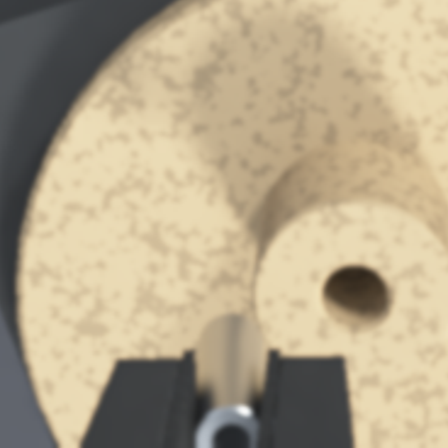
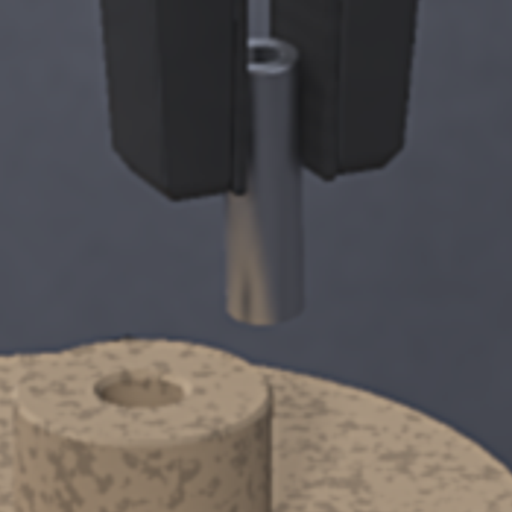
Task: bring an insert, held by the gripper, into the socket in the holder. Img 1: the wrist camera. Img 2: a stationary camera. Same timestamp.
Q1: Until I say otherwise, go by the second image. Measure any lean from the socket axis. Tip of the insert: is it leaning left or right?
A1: Right.

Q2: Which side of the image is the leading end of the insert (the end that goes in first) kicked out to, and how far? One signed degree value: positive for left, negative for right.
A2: -2°

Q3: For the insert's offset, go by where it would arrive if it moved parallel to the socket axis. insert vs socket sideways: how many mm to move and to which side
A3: 9 mm, left

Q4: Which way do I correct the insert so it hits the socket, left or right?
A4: left

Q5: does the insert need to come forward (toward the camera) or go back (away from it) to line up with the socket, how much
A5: forward, 7 mm

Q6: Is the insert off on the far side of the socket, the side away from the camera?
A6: Yes

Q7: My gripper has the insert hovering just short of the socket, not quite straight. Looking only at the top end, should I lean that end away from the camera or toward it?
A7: Away from the camera.

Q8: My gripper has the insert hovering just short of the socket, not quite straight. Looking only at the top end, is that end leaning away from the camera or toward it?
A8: Toward the camera.

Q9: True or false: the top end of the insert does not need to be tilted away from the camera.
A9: False
